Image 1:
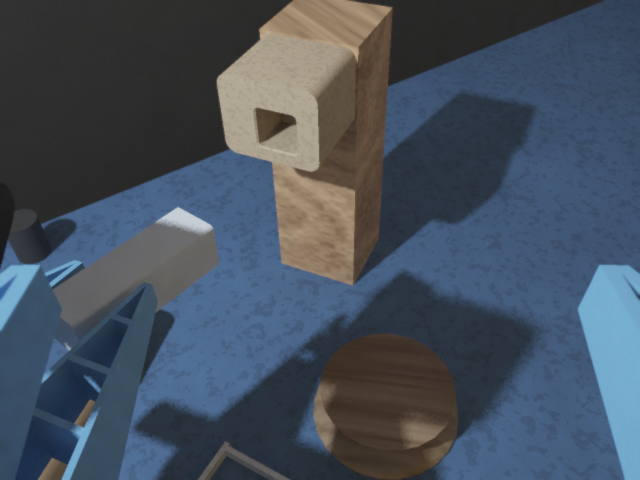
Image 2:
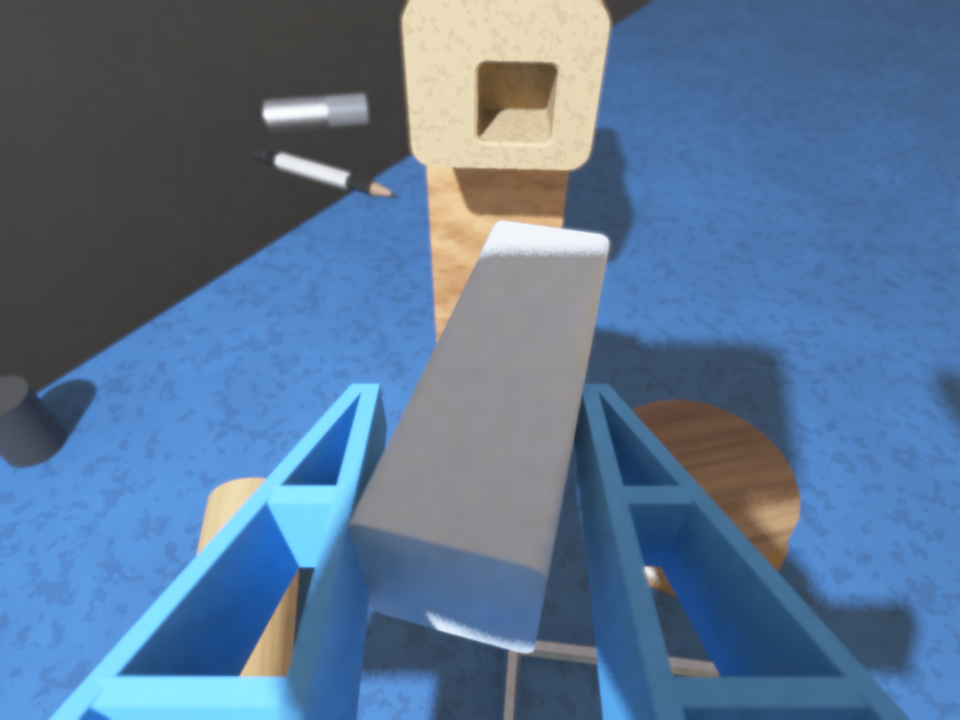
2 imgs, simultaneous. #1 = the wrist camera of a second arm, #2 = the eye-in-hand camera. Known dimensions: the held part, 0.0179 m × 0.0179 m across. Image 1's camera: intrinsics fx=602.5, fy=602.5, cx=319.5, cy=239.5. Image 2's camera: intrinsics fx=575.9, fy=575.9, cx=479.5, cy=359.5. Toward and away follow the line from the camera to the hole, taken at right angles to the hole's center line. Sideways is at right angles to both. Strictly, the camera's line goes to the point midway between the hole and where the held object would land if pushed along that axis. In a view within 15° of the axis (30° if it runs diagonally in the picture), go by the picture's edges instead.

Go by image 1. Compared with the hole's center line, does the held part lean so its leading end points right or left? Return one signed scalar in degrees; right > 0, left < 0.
12
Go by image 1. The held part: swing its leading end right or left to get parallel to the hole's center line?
left
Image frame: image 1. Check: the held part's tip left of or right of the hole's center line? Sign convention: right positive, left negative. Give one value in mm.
3
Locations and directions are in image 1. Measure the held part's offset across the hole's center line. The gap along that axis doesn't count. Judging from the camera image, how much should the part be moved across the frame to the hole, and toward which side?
3 mm toward the left
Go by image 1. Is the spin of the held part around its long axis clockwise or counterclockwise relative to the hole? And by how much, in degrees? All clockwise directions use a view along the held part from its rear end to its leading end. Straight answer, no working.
1° counterclockwise
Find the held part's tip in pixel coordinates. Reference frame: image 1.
(197, 236)
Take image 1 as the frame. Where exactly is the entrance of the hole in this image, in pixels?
(276, 132)
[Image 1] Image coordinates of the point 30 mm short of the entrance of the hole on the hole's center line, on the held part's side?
(240, 172)
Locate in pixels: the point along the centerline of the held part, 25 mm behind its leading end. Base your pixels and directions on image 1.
(140, 277)
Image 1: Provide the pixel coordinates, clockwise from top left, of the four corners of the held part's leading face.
(175, 206), (213, 226), (219, 265), (184, 245)
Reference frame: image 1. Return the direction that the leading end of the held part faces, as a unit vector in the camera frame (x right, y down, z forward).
[0.61, -0.53, 0.59]
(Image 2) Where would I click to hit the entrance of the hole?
(516, 106)
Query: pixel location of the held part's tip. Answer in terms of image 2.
(546, 277)
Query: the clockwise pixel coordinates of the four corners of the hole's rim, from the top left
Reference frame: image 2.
(477, 63), (559, 65), (551, 144), (476, 142)
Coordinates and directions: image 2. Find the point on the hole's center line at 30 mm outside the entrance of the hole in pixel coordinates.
(518, 165)
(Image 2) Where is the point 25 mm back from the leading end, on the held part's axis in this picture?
(512, 384)
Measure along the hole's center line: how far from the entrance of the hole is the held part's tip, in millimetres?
66 mm
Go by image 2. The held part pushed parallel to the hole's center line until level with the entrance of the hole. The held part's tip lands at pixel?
(531, 110)
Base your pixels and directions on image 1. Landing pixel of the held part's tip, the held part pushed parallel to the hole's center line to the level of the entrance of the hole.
(284, 136)
